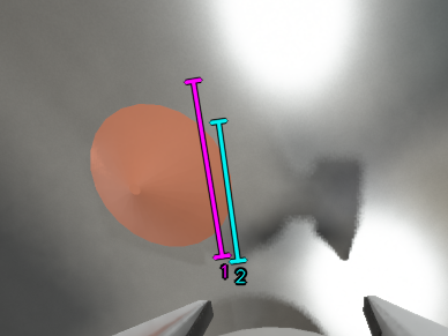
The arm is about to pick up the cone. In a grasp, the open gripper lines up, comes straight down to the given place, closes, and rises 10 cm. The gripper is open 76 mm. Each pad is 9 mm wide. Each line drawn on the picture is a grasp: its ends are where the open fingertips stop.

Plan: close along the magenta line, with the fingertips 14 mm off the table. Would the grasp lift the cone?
No
